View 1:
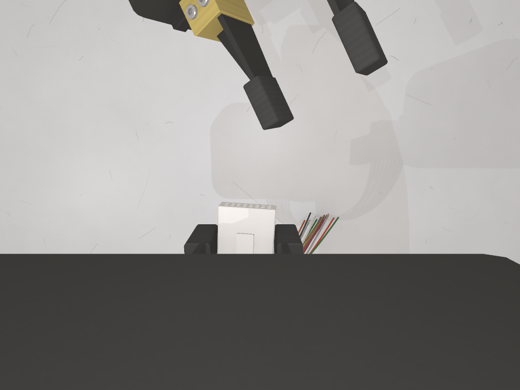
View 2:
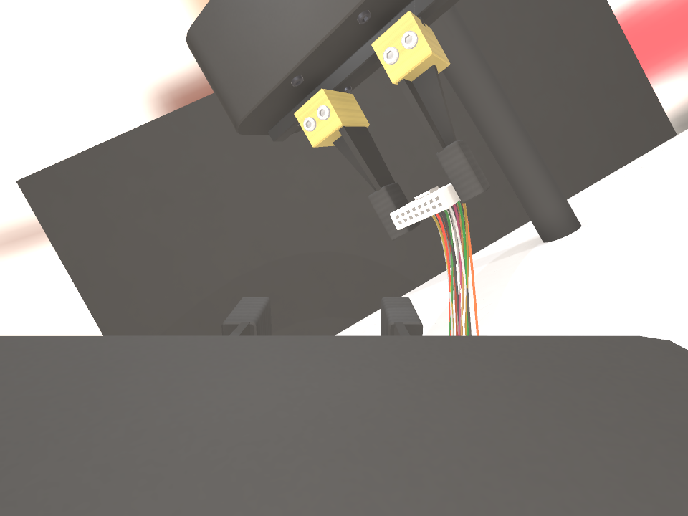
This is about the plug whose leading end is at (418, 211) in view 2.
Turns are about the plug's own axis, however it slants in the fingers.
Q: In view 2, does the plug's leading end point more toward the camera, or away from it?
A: Toward

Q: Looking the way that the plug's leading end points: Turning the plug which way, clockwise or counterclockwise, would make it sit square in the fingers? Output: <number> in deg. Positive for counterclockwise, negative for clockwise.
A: -4
